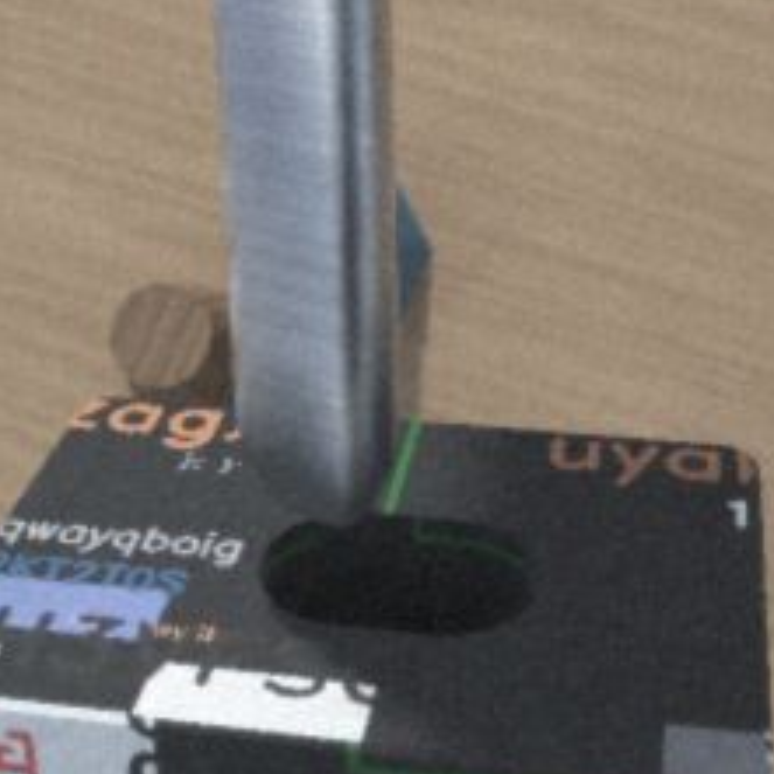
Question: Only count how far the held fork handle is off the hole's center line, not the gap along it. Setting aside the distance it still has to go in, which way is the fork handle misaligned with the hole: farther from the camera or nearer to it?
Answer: Nearer

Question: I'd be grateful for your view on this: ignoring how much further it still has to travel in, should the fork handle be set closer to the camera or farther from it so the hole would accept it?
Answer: farther

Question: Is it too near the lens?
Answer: Yes

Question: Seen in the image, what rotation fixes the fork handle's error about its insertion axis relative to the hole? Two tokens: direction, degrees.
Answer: anticlockwise 24

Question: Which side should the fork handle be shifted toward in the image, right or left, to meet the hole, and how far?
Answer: Right, 4.2 mm
